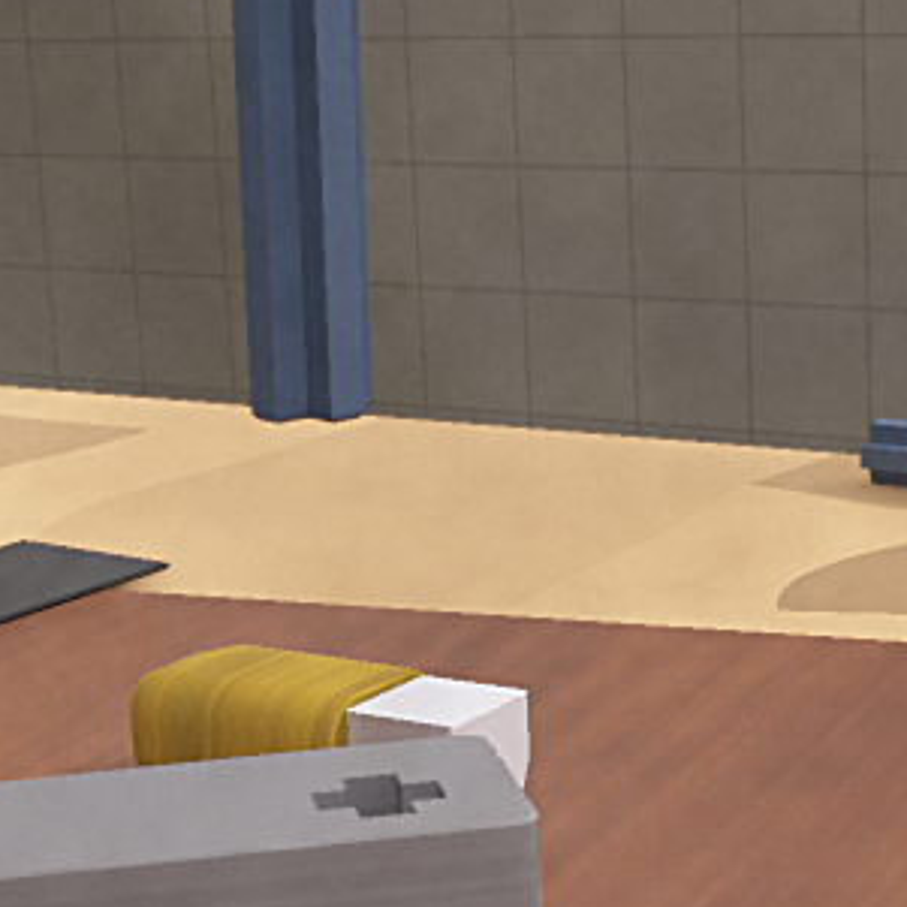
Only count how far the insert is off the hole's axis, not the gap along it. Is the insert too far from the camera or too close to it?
Too close to the camera, by 4.3 mm.

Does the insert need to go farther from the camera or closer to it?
Farther from the camera, by 4.3 mm.

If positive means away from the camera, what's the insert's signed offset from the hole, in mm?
-4.3 mm

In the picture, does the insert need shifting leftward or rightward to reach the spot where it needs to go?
It needs shifting rightward.

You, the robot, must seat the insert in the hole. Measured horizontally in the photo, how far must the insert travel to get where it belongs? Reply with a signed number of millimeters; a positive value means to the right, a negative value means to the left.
+3.8 mm
